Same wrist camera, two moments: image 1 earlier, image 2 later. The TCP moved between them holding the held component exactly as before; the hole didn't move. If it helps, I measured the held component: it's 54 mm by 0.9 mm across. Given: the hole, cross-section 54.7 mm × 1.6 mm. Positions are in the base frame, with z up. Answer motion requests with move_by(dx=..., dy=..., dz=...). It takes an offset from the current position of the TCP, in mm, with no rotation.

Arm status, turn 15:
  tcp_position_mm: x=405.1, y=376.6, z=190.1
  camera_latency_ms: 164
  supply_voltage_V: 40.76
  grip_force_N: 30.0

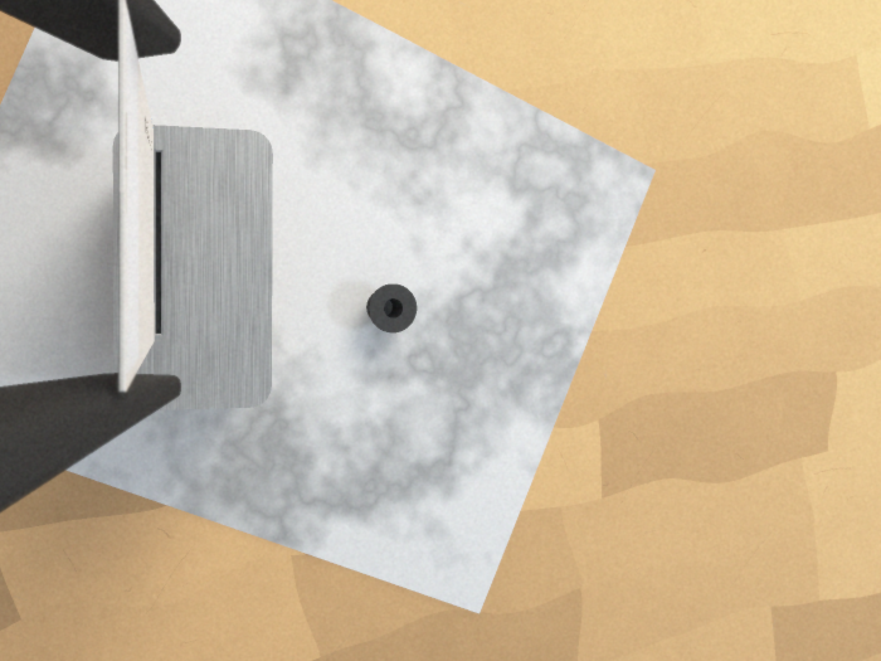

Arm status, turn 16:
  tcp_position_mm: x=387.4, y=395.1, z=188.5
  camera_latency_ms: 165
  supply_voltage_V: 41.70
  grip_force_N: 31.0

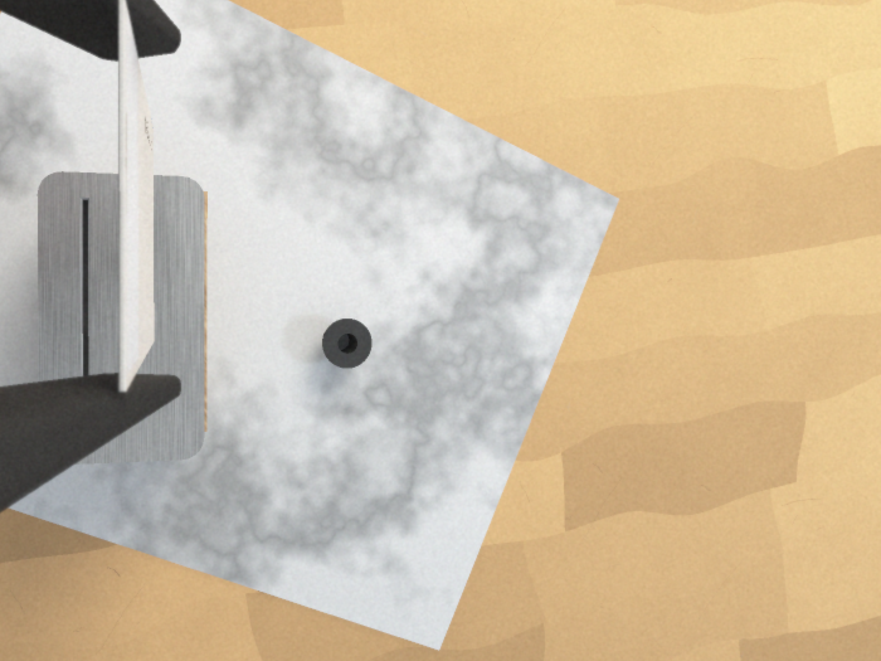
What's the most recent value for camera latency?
165 ms
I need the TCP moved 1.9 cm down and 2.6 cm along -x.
move_by(dx=-26.0, dy=0.0, dz=-19.0)
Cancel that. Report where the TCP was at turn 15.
x=405.1, y=376.6, z=190.1
